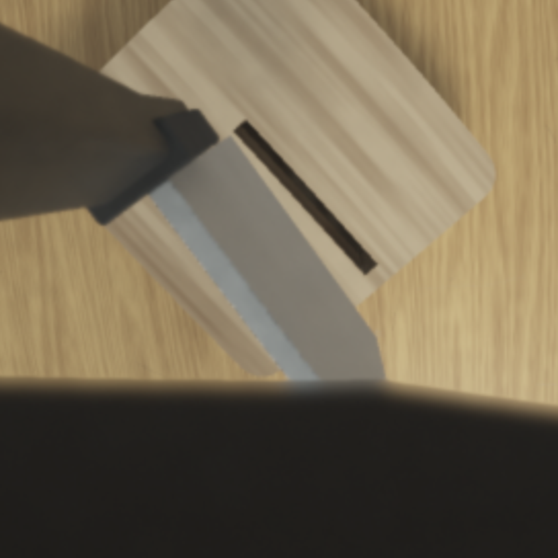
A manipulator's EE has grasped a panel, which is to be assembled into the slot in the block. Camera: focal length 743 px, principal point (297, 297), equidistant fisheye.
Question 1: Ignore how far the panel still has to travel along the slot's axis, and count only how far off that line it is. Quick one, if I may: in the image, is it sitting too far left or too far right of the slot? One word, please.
left
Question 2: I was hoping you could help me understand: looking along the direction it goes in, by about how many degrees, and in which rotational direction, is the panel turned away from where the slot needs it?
6.7° clockwise
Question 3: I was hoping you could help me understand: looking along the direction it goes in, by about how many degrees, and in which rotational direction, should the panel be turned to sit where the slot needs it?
6.7° counterclockwise
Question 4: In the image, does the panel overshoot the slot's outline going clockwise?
Yes.
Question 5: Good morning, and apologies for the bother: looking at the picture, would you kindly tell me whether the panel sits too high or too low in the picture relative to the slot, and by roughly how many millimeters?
Too low, by 1.5 mm
